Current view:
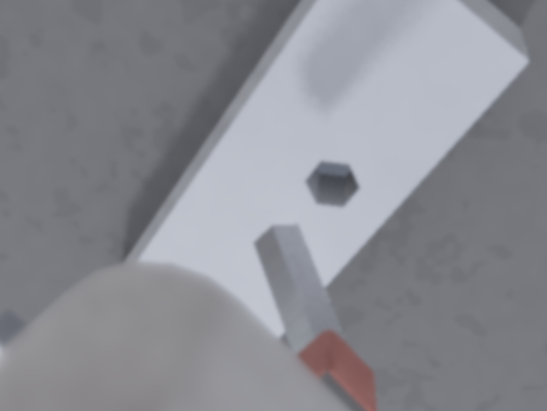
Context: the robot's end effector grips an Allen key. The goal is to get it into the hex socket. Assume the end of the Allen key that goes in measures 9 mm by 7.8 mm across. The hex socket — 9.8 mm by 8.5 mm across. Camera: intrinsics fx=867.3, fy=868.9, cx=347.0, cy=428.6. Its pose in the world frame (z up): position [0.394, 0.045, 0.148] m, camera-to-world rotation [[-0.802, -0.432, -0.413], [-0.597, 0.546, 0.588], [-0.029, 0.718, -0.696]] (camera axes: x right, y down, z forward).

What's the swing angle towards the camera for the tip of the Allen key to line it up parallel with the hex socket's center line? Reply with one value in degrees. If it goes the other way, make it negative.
-12

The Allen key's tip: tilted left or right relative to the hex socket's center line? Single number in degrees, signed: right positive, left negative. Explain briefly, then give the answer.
Tip at [278, 239]
10 mm back along its center line: [296, 286]
If it were straight, that would be at [273, 277]
The difference has a component of 23.9 px right
At about 6.52 px/mm, that's 23.9 / 6.52 = 3.7 mm
Its rear end leans asin(3.7 / 10) = 22° that way, so its tip points left
Final answer: -22

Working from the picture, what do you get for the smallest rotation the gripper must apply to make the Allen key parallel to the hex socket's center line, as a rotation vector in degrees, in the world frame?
[-1, 24, 0]

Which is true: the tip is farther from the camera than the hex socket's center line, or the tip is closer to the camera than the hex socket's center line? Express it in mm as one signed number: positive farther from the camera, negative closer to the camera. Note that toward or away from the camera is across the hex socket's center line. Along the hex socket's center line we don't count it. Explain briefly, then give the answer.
Tip at [278, 239], hex socket at [332, 184]
Gap along the axis ≈ 16.4 mm
Pushed straight in, it lands at [286, 186]
Its miss has a component of 7.9 px farther from the camera
Scale that way ≈ 5.16 px/mm
Offset = 7.9 / 5.16 = 1.5 mm
Final answer: 1.5

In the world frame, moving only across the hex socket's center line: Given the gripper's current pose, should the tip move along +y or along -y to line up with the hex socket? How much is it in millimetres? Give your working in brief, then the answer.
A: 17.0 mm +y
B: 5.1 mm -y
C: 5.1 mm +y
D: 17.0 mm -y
Move right ≈ 7.8 mm, along [-0.87, -0.49, 0.00]
Move farther from the camera ≈ -1.5 mm, along [-0.49, 0.87, 0.00]
y: 7.8 × -0.49 + -1.5 × 0.87 = -5.1 mm
Final answer: B

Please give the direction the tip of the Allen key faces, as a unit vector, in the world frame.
[0.41, 0.01, -0.91]

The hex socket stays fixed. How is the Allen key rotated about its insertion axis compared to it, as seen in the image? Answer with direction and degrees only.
clockwise 8 degrees

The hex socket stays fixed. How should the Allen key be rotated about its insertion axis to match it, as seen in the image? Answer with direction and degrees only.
counterclockwise 8 degrees

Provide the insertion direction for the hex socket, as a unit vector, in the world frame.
[0.00, 0.00, -1.00]

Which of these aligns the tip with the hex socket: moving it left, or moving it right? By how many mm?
Right, 7.8 mm

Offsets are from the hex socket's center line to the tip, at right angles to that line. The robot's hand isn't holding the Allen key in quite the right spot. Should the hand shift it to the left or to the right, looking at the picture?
It should shift it to the right.

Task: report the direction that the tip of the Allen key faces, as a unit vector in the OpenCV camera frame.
[-0.31, -0.82, 0.47]

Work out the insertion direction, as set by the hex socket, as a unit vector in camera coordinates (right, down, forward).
[0.03, -0.72, 0.70]

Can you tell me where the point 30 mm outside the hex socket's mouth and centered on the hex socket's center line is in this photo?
[324, 289]
